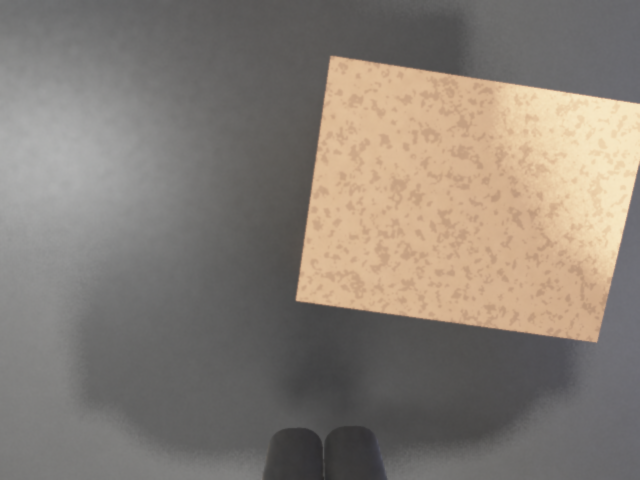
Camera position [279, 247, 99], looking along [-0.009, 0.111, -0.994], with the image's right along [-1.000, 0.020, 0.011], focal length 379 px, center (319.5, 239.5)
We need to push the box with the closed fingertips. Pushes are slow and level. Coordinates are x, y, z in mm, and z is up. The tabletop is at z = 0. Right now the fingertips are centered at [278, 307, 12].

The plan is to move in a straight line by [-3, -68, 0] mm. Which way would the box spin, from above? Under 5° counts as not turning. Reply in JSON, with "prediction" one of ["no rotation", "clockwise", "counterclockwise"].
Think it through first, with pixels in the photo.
The push goes from [323, 443] to [330, 160].
In the photo, it goes mostly up.
The center of mass is at [449, 204].
The push's line passes left of the center of mass.
Pushing up, left of the center of mass, turns it clockwise.
Answer: {"prediction": "clockwise"}
